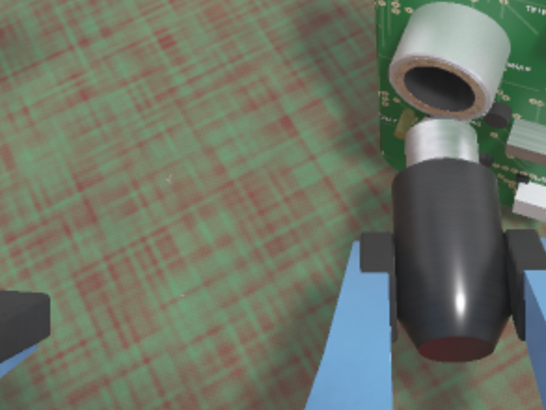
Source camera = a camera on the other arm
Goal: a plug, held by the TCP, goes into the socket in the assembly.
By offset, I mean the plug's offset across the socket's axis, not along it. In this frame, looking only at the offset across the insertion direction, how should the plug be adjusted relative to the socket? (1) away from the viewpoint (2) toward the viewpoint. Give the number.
2

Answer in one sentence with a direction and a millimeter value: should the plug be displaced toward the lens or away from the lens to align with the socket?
It should be displaced 6.3 mm toward the lens.

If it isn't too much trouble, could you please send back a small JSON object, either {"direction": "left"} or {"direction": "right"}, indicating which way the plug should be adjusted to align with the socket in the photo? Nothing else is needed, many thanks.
{"direction": "left"}

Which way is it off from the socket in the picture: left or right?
Right

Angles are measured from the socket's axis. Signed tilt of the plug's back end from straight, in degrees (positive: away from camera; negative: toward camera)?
-3.0°

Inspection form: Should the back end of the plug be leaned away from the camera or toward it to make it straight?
The back end should be leaned 3.0° away from the camera.

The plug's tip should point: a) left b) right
b

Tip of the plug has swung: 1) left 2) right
1
